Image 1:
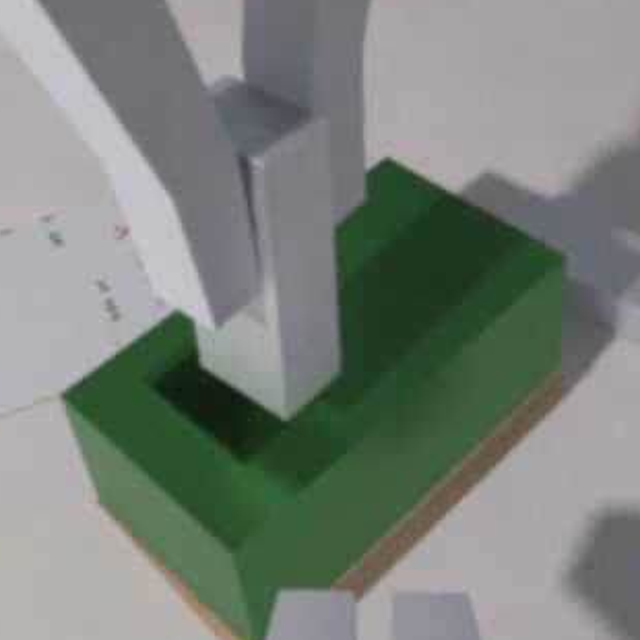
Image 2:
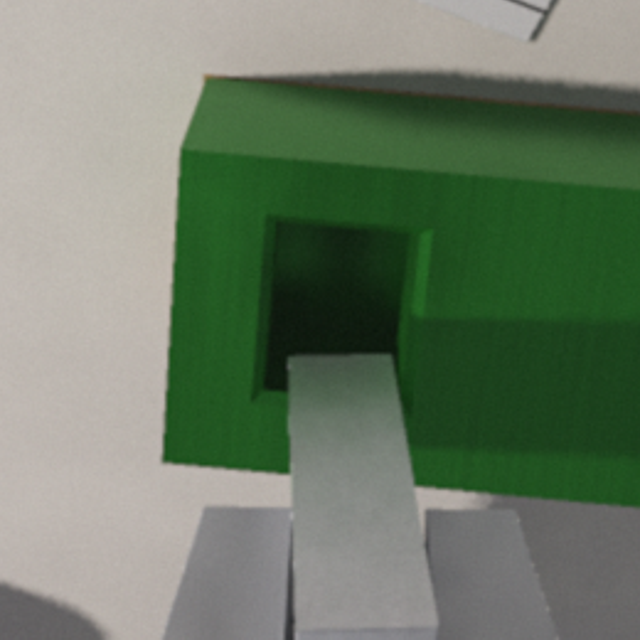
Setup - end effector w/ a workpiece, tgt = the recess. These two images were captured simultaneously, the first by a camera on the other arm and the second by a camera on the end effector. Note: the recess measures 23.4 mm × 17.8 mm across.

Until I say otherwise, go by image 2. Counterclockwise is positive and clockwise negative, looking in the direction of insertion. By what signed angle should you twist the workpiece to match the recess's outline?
-5°
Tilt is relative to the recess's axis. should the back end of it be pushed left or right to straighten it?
left
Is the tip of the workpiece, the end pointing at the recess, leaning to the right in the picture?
No
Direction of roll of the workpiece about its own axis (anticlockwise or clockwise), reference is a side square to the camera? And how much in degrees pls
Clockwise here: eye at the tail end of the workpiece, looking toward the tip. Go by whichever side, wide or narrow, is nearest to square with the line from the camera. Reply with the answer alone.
4 degrees clockwise
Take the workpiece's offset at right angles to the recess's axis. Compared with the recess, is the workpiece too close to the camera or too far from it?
Too far
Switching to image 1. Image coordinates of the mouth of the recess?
x=237, y=382
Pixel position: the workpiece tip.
x=270, y=369
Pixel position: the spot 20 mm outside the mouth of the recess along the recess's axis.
x=219, y=298
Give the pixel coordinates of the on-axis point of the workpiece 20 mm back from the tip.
x=260, y=274
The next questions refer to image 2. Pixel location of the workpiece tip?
x=340, y=420
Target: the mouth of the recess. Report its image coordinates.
x=339, y=318
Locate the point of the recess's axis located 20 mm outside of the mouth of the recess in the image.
x=337, y=401
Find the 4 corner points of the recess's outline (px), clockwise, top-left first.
x=275, y=225, x=420, y=238, x=402, y=408, x=262, y=395
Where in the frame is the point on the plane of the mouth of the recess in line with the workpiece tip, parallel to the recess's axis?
x=341, y=381
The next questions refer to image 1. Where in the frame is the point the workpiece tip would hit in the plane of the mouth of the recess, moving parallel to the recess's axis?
x=277, y=407
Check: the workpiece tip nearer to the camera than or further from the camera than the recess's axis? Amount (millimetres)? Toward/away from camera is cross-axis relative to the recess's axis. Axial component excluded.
6.8 mm nearer
